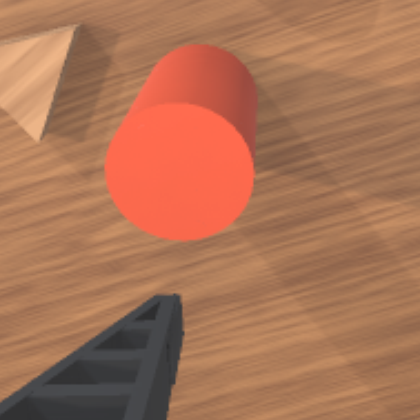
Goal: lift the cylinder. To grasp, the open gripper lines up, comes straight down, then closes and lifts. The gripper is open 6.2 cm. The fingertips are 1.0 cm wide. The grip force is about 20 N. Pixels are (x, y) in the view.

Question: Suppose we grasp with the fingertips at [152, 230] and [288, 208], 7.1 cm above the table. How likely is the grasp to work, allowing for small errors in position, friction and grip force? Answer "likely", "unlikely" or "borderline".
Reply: unlikely
